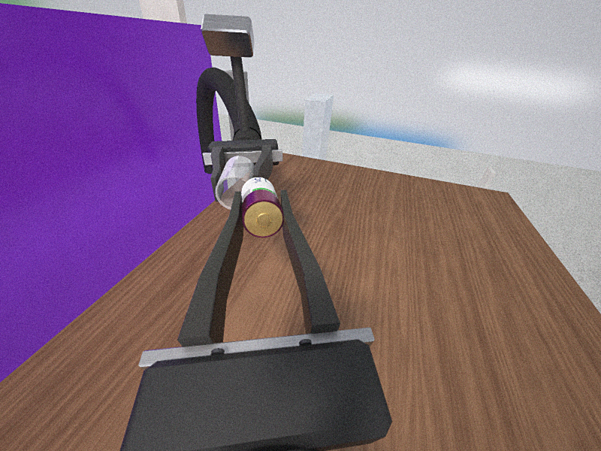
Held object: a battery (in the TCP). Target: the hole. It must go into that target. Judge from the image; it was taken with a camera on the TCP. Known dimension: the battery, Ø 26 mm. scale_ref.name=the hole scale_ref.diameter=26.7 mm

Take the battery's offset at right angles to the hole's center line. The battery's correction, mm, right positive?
-18 mm
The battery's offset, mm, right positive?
18 mm
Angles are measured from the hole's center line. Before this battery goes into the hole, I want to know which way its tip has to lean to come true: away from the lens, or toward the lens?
Toward the lens
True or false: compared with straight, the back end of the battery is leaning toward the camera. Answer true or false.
true
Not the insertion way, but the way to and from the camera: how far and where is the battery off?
8 mm too close to the camera
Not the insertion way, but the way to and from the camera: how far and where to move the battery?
8 mm farther from the camera
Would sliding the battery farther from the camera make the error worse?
No
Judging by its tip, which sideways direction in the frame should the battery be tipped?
Right
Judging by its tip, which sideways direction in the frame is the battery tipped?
Left
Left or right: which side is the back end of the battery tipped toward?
Right
